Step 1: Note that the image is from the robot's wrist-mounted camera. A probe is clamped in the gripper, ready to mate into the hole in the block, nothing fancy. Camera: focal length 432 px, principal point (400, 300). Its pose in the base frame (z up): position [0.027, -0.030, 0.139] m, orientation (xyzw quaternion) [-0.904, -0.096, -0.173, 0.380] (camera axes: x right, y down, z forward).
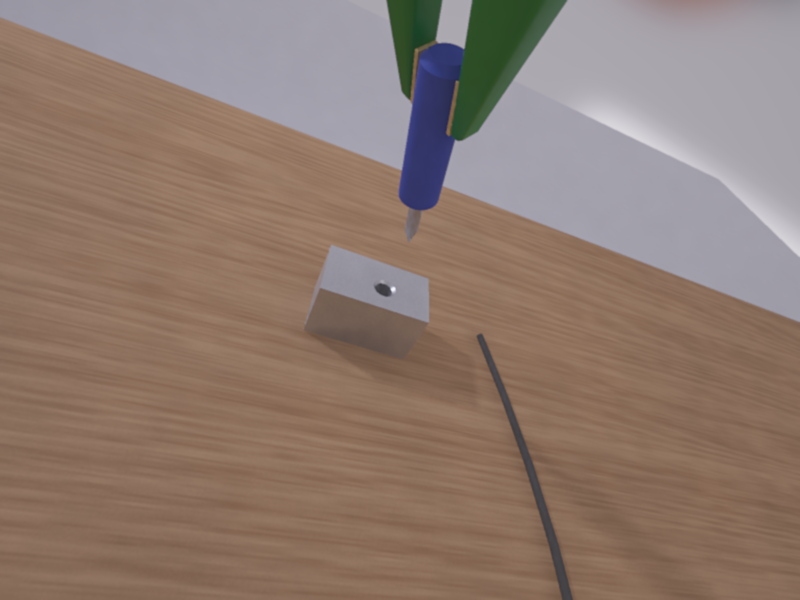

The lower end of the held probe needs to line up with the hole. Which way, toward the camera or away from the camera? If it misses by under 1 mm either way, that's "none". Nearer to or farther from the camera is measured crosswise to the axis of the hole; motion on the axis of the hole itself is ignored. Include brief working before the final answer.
Leading end at (408, 241), hole at (384, 288)
Gap along the axis ≈ 27.1 mm
Pushed straight in, it lands at (381, 291)
Its miss has a component of 4.5 px toward the camera
Scale that way ≈ 1.62 px/mm
Offset = 4.5 / 1.62 = 2.8 mm
Final answer: away
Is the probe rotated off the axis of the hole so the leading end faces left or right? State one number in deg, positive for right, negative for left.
10
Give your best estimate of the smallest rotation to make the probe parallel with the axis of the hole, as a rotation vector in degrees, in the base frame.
[-15, 15, 0]
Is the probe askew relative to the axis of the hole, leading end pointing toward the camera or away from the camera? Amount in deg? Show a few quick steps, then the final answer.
If it were straight, the probe would be seen about 57° from end-on
It's seen about 39° from end-on
Its top leans 57 - 39 = 18° toward the camera, so its leading end points away from the camera
Final answer: 18° away
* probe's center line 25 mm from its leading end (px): (419, 190)
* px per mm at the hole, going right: 2.5
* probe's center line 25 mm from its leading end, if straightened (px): (439, 183)
